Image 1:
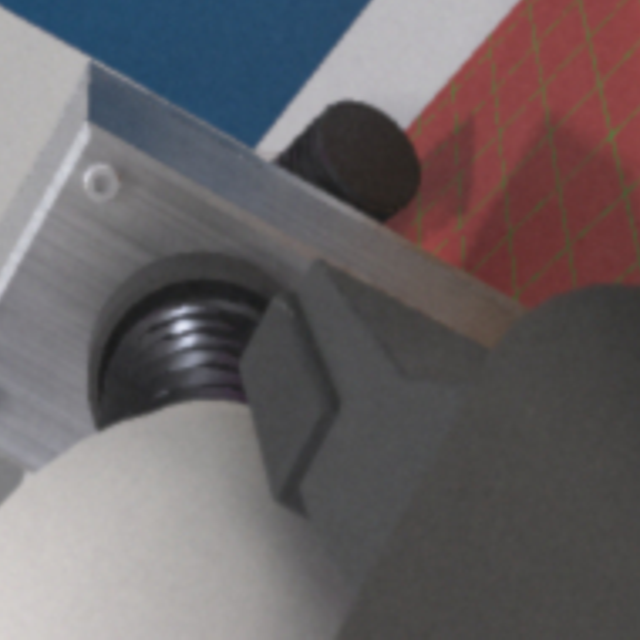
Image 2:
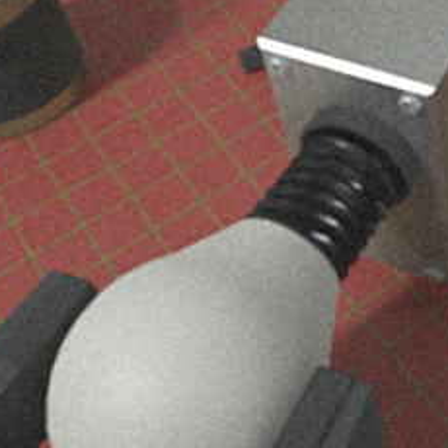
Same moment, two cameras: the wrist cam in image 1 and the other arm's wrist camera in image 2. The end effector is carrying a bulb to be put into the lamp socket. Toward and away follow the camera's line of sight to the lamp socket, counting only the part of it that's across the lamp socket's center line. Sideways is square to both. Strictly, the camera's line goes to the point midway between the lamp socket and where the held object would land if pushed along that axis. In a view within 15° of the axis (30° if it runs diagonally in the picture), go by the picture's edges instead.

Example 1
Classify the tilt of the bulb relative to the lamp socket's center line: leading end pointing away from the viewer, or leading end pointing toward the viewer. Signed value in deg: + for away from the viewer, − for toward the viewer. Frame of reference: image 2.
1

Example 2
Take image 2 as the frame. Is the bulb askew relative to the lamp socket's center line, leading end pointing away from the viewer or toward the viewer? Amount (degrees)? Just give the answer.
away, 1°
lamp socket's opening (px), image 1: (204, 385)
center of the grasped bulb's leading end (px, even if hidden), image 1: (207, 394)
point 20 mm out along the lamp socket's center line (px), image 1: (221, 476)
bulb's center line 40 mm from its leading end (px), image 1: (221, 627)
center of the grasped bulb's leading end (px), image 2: (350, 173)
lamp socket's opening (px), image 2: (354, 166)
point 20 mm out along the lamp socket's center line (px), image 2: (310, 235)
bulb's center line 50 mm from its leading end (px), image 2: (216, 356)
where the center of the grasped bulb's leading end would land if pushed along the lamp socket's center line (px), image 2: (354, 167)
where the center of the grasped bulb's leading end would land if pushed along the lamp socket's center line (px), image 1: (206, 386)
